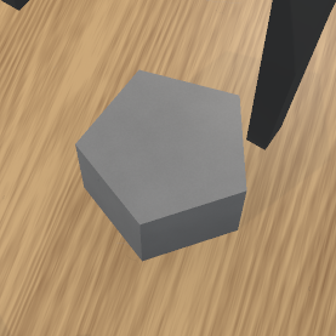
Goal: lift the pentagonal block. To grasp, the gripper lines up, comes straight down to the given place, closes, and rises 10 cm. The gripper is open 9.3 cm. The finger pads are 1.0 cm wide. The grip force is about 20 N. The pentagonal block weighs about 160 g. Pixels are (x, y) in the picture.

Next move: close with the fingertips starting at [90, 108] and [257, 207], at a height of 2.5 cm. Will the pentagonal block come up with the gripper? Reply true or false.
true
